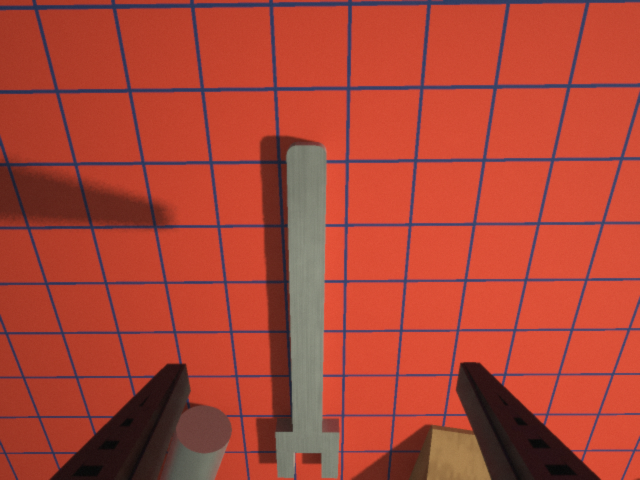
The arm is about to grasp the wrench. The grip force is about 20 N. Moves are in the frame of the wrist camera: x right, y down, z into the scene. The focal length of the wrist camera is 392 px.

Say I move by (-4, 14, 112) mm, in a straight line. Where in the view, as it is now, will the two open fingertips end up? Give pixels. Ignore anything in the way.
(250, 332) and (379, 331)

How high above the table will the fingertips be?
-19 mm

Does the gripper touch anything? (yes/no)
yes
